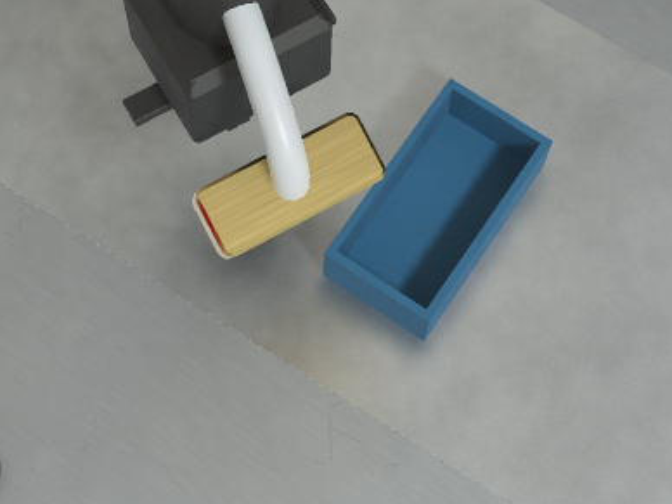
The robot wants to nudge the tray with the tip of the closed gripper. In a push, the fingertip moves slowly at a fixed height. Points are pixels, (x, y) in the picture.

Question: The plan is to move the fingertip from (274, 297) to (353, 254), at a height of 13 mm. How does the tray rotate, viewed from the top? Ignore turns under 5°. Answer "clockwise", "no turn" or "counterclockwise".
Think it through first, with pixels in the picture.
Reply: In the picture, it goes mostly right.
The center of mass is at (436, 211).
The push's line passes through the center of mass.
Pushing right, through the center of mass, slides it with almost no turn.
Answer: no turn
